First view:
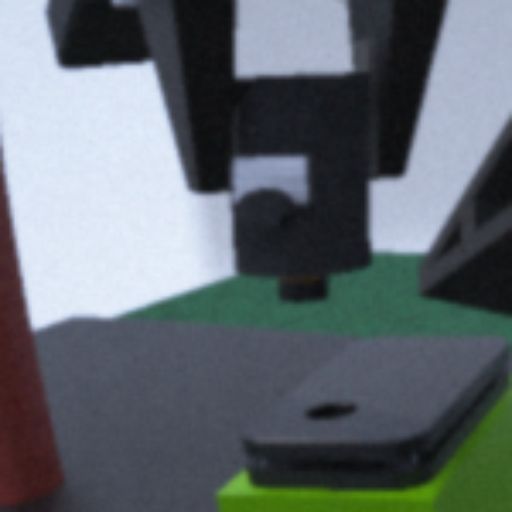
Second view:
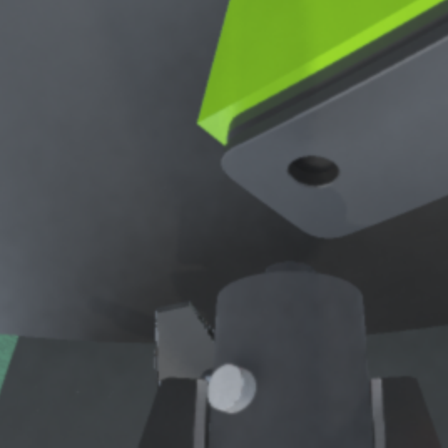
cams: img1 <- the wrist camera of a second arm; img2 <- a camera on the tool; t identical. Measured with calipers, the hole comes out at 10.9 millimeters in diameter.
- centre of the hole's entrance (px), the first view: (331, 410)
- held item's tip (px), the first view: (303, 298)
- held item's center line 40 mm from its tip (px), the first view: (298, 99)
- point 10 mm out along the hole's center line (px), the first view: (324, 364)
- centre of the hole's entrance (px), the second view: (313, 172)
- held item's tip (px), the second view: (289, 273)
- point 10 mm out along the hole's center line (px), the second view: (310, 209)
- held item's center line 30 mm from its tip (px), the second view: (290, 420)
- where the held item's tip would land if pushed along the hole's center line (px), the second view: (299, 173)
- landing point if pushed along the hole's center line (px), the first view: (319, 415)

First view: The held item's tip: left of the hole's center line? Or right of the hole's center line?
left

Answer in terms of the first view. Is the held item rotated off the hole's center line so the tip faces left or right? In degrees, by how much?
left, 6 degrees

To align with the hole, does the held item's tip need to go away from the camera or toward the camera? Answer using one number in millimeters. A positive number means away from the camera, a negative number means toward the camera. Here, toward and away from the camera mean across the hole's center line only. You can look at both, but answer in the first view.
2

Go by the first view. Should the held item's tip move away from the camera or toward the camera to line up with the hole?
away
